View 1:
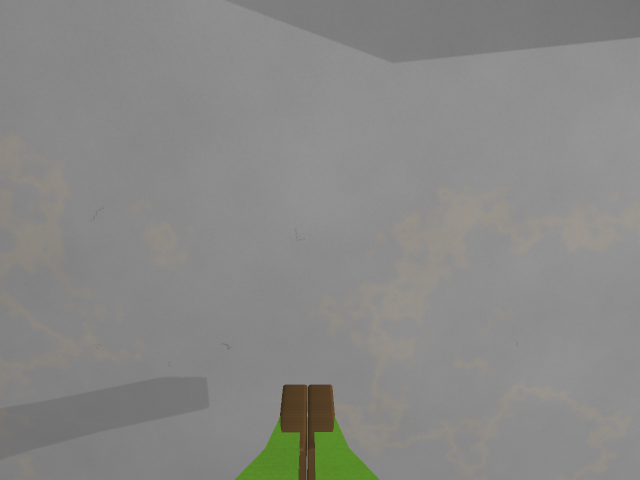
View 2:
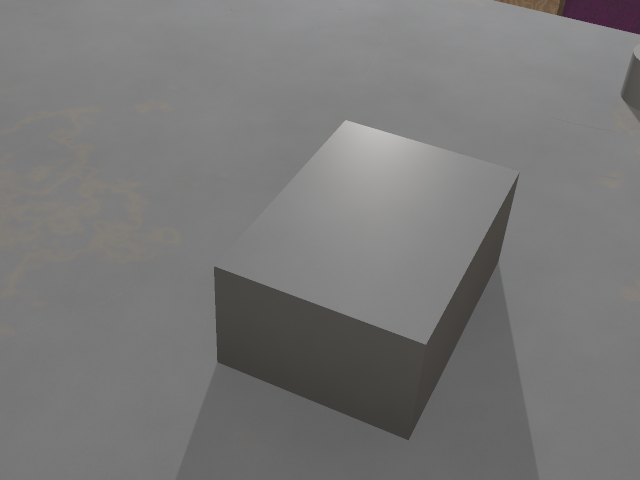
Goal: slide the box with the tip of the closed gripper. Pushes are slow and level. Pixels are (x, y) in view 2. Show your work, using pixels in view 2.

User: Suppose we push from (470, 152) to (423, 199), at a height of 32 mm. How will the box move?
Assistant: Center of mass: (373, 263)
Looking along the push, its line passes 1 mm left of the center of mass.
That leaves almost no lever to turn it.
Answer: It slides along with almost no turn.
